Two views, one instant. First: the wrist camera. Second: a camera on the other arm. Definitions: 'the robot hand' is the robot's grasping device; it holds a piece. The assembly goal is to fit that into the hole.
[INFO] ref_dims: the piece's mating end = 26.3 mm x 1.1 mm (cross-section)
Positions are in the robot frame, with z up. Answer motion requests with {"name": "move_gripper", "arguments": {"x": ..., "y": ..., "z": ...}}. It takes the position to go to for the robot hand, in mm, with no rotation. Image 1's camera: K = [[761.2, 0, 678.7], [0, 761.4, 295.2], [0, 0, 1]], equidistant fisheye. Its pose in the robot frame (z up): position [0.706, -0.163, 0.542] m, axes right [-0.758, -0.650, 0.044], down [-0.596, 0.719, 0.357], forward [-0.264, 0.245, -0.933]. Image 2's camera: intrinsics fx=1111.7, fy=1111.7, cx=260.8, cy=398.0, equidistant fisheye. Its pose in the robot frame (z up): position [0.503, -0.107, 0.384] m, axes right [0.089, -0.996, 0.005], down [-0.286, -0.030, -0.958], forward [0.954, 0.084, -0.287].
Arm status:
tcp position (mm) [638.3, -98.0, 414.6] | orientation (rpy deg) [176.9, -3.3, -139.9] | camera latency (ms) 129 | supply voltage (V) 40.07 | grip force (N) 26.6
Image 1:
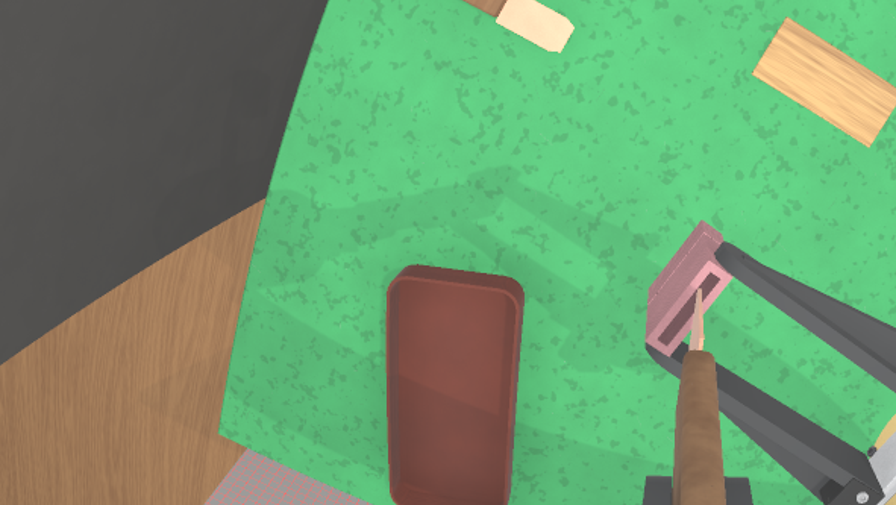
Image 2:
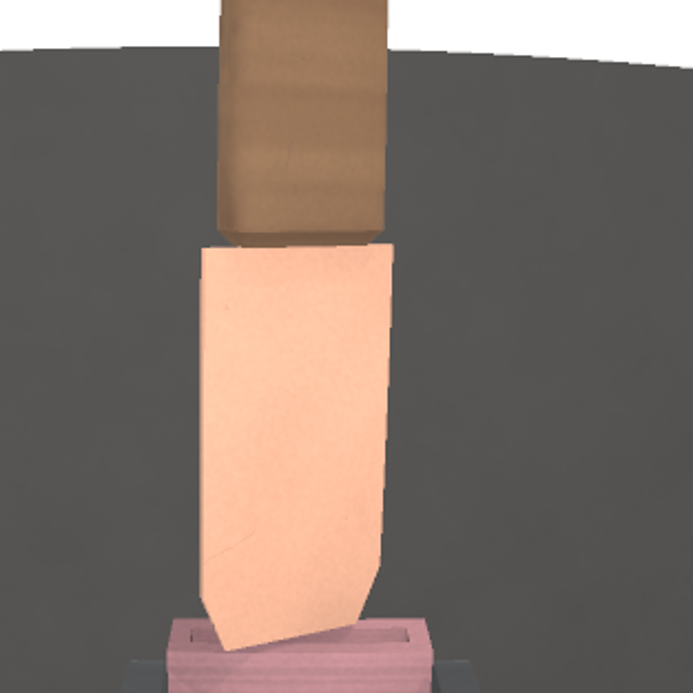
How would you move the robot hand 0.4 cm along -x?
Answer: {"name": "move_gripper", "arguments": {"x": 634.3, "y": -98.0, "z": 414.6}}
